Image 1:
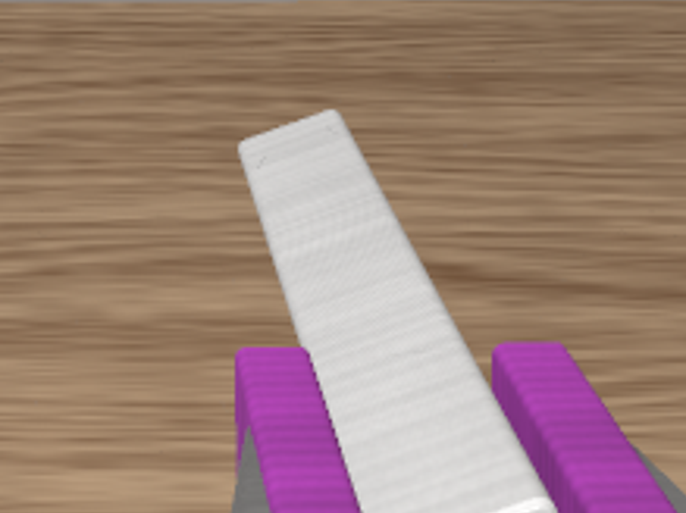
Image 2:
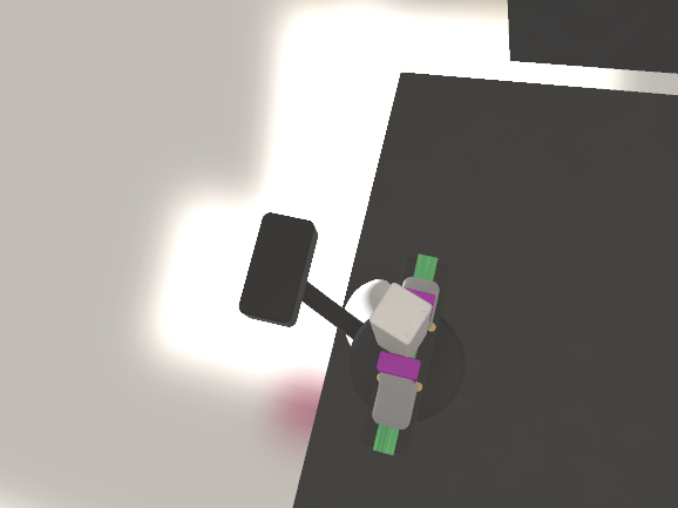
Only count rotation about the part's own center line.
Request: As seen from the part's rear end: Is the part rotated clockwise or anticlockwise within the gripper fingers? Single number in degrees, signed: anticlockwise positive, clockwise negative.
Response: 19

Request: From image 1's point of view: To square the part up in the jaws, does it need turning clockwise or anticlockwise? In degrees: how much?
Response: Clockwise, 19 degrees

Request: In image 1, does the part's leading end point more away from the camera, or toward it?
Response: Away

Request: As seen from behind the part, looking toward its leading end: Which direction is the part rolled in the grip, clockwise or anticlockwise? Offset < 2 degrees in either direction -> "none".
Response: Anticlockwise
